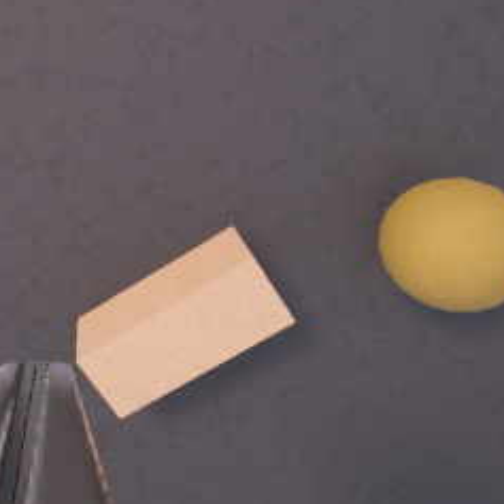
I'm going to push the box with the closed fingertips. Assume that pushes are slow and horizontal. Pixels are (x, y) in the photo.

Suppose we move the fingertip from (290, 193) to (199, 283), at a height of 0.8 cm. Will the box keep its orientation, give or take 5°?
Yes.
